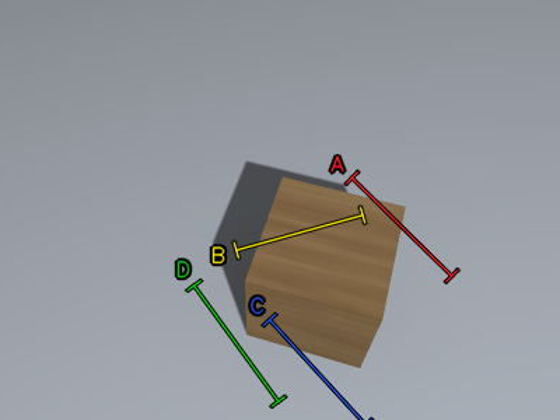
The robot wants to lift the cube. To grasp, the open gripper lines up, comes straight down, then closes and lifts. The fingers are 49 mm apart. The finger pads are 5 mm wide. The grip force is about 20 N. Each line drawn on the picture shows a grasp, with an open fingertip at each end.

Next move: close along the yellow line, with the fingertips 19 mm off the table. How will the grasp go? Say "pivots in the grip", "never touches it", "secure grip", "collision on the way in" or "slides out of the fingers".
slides out of the fingers
